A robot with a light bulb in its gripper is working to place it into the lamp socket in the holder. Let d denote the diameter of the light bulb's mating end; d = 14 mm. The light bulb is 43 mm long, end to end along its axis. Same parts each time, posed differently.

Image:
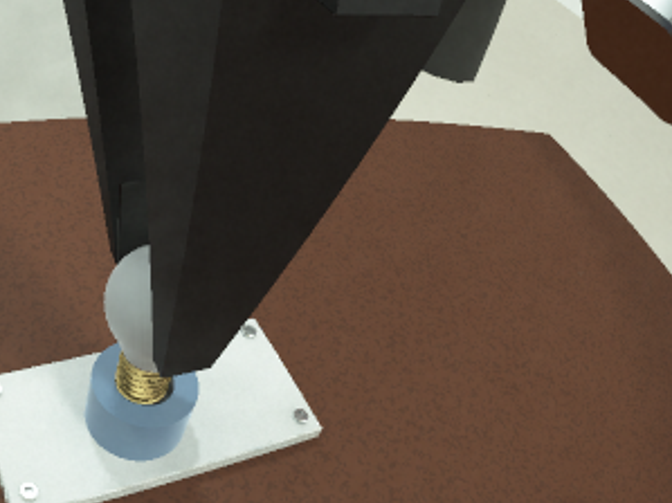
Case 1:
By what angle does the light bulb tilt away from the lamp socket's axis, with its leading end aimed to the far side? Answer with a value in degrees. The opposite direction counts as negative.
+1
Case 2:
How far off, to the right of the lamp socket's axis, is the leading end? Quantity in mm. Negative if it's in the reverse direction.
-1.0
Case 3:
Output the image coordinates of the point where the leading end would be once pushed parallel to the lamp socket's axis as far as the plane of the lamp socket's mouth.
(140, 383)

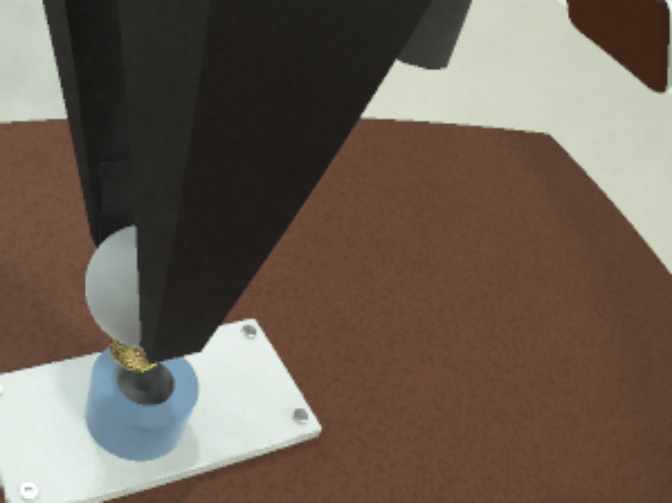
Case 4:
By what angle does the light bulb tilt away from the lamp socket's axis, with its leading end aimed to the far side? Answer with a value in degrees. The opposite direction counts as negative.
+15
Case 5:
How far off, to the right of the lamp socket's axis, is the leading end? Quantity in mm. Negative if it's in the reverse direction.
-4.4
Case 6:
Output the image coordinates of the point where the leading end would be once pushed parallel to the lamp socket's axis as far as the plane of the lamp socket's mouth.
(132, 365)

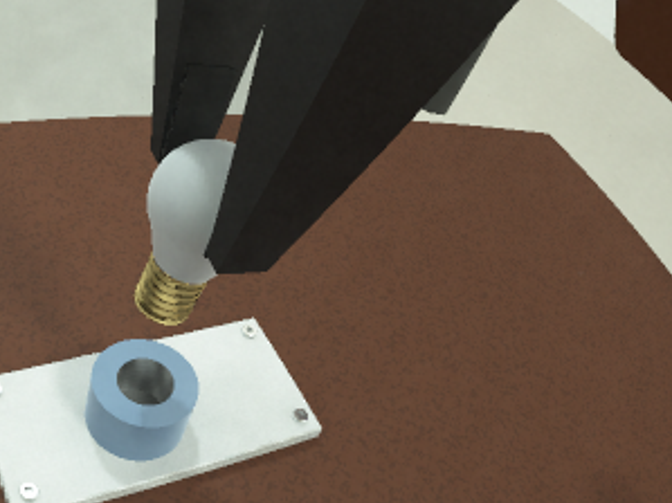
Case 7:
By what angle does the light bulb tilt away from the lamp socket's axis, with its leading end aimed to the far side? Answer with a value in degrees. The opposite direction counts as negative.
-4
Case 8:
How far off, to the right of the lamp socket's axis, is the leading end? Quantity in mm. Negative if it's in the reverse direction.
-1.3
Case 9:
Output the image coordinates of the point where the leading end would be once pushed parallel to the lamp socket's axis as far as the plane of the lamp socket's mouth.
(142, 372)

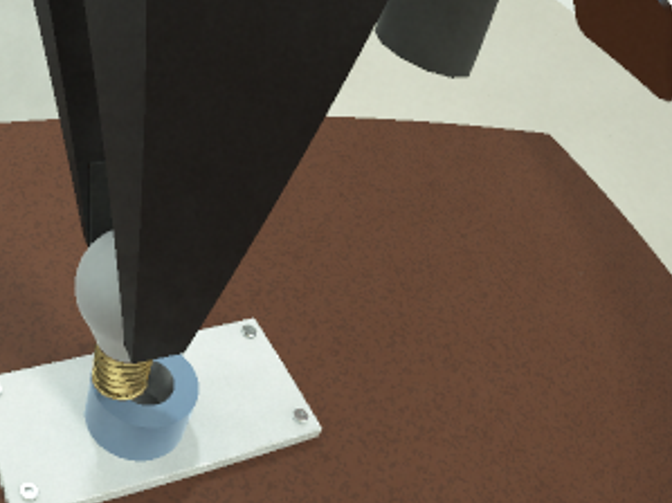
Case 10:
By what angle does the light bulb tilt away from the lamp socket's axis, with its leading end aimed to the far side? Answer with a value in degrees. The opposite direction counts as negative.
-4
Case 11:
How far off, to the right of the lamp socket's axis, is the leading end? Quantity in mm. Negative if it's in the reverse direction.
-6.5
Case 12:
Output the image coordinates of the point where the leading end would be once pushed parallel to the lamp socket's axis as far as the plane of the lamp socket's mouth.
(116, 393)
